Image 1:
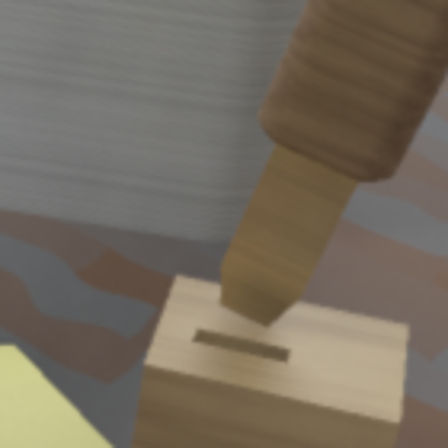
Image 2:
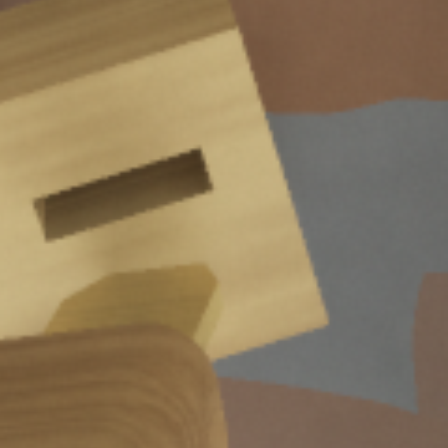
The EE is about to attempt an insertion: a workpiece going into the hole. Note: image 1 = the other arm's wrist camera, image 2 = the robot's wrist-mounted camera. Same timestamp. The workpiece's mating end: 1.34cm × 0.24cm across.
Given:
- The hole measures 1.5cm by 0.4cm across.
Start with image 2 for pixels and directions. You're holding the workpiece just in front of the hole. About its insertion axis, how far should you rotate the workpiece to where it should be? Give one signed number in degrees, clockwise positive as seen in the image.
-7°
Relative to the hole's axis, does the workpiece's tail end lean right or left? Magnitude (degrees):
12° left
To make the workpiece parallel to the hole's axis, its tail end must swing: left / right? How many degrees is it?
12° right
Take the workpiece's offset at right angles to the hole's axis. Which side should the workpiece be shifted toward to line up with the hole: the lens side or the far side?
the lens side
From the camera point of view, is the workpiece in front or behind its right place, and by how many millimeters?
Behind, 7.2 mm
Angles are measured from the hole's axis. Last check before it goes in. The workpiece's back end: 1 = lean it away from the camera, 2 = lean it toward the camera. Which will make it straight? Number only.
1
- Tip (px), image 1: (244, 314)
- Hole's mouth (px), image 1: (241, 345)
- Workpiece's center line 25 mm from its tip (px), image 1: (302, 193)
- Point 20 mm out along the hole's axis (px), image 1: (263, 236)
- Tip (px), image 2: (158, 274)
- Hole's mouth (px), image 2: (123, 195)
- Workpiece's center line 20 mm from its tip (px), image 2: (117, 352)
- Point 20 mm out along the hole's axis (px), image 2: (133, 268)
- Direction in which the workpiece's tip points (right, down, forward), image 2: [0.17, -0.32, 0.93]
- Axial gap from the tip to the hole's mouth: 1.1 mm
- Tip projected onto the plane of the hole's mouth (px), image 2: (157, 271)
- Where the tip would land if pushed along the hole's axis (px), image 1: (243, 320)
